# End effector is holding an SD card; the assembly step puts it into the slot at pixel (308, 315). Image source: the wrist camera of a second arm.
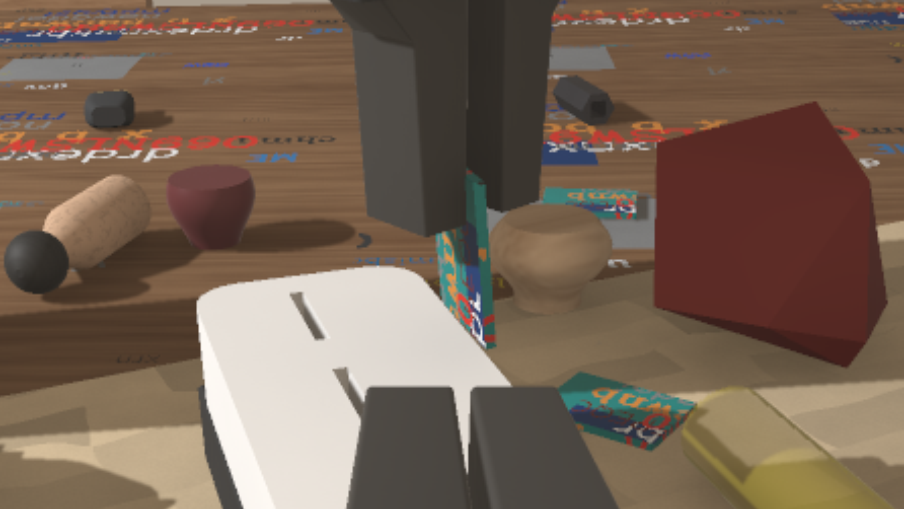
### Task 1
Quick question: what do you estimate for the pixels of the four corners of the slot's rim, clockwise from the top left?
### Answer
(288, 293), (302, 291), (330, 338), (315, 340)
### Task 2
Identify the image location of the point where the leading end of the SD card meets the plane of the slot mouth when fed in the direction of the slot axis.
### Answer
(467, 338)
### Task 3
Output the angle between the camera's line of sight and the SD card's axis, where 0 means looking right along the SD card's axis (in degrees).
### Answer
64
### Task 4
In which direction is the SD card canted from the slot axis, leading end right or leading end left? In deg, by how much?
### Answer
5° right
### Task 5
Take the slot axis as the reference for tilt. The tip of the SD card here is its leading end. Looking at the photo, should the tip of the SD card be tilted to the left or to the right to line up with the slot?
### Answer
To the left.
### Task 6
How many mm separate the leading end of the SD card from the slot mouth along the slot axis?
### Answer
2.9 mm
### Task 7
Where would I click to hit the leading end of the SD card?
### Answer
(468, 324)
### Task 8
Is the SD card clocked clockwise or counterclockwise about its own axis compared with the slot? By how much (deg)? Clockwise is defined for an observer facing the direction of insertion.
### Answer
2° counterclockwise
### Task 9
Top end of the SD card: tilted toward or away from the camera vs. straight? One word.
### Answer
toward
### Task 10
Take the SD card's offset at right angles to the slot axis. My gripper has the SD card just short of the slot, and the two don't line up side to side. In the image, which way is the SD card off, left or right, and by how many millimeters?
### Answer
Right, 31.3 mm
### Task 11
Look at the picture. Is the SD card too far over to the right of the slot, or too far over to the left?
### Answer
right
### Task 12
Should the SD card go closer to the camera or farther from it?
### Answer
Farther
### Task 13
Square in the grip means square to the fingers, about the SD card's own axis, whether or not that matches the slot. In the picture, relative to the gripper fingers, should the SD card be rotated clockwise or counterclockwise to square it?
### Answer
It should be rotated counterclockwise.
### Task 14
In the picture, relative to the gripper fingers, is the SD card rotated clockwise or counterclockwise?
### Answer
It's rotated clockwise.
